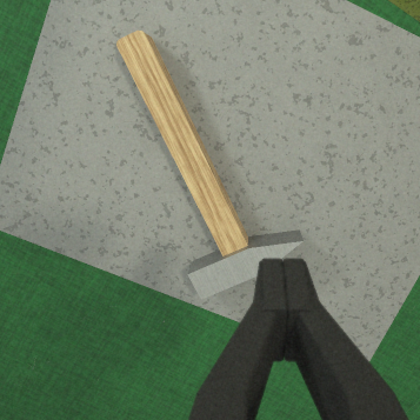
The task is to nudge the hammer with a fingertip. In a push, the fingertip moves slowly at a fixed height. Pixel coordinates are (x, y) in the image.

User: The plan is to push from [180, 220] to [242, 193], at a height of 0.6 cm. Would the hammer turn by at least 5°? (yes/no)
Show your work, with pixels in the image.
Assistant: In the image, it goes mostly right.
The center of mass is at [233, 250].
The push's line passes above the center of mass.
Pushing right, above the center of mass, turns it clockwise.
Answer: yes
